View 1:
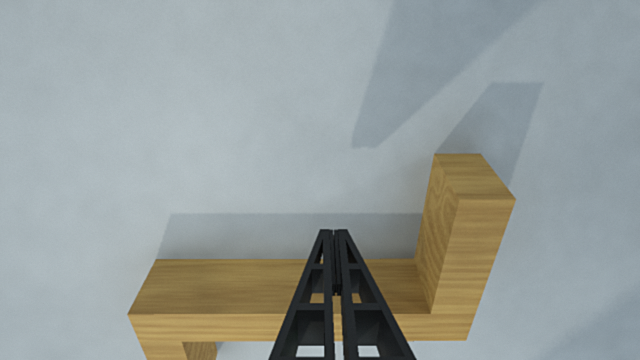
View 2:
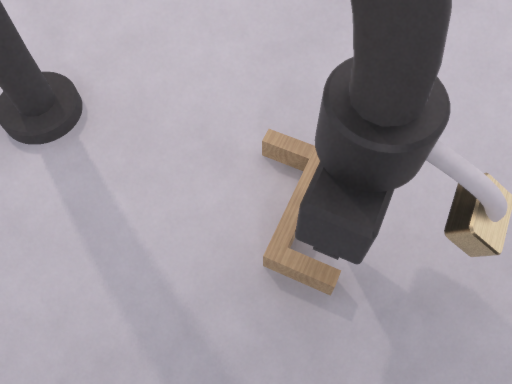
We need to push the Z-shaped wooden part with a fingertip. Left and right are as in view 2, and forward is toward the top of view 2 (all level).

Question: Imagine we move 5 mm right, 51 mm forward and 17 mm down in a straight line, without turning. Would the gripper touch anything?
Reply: No.
